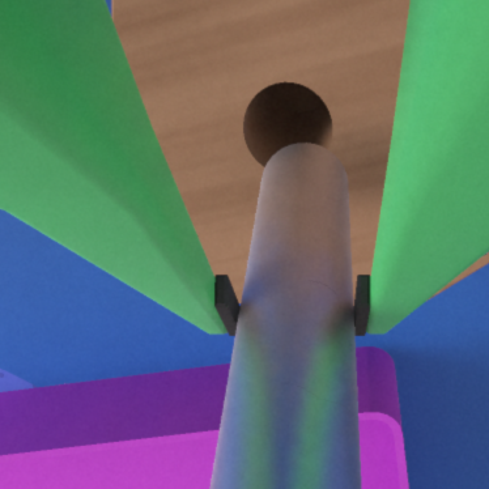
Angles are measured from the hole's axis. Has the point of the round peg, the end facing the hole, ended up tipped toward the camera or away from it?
Toward the camera
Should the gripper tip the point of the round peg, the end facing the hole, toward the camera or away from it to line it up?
Away from it
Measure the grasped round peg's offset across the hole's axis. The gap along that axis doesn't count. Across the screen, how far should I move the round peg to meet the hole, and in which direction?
4.7 mm to the left
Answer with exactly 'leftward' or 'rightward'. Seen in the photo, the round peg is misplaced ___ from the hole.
rightward
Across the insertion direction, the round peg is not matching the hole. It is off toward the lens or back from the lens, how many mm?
Back from the lens, 7.5 mm.
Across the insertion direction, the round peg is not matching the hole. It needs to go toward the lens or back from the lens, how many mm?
Toward the lens, 7.5 mm.
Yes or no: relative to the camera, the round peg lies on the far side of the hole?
Yes
